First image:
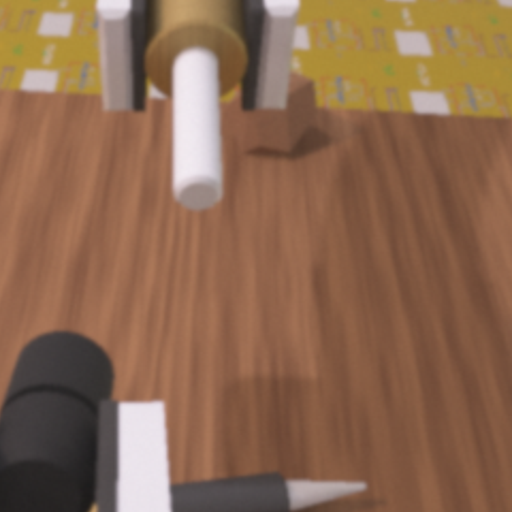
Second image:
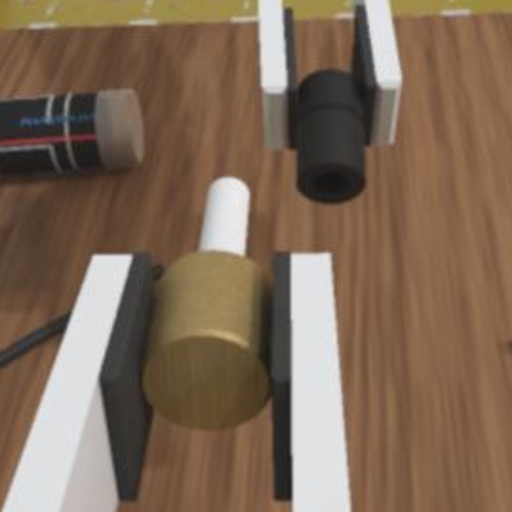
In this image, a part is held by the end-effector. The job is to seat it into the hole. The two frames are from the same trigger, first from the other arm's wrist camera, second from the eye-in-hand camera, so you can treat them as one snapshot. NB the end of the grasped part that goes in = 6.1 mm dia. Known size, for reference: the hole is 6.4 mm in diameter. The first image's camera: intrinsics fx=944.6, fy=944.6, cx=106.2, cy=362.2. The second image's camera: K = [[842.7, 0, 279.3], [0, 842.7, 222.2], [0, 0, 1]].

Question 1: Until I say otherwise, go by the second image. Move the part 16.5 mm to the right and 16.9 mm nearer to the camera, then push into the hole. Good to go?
Not yet. That move goes the wrong way. Swing the part's rear end 24° further from the camera, pivoting on its leading end. Shift the part 16.5 mm to the right and 16.9 mm further from the camera. Then guide it straight in.
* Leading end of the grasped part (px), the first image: [198, 196]
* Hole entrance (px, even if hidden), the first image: [65, 372]
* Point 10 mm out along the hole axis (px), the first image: [74, 333]
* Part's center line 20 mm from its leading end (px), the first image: [196, 93]
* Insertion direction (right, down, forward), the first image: [-0.08, 0.51, -0.85]
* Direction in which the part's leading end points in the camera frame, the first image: [-0.04, 0.82, -0.57]
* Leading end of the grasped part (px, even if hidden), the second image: [228, 193]
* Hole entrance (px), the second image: [330, 185]
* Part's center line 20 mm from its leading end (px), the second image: [219, 269]
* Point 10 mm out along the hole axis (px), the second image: [331, 232]
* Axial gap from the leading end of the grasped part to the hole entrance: 15.1 mm
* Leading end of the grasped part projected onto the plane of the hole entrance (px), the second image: [234, 117]
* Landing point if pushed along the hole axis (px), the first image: [198, 245]
